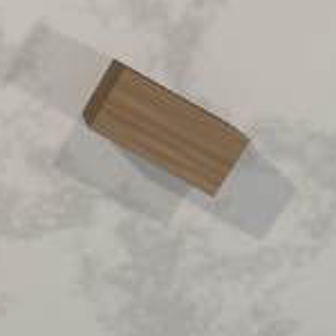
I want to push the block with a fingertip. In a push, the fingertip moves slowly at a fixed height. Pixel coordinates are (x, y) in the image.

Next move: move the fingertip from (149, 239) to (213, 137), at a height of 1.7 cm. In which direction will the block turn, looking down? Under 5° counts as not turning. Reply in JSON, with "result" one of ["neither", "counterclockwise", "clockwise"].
{"result": "counterclockwise"}
